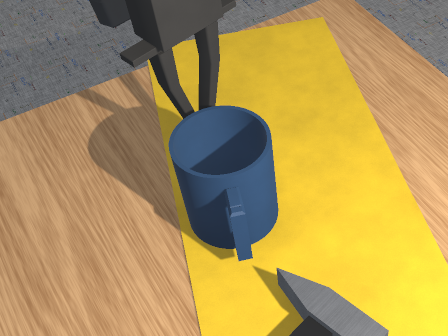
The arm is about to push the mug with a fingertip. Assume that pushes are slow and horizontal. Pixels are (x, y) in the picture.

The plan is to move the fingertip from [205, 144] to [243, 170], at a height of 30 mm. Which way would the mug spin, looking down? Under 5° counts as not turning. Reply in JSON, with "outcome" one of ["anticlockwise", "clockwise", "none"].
{"outcome": "clockwise"}
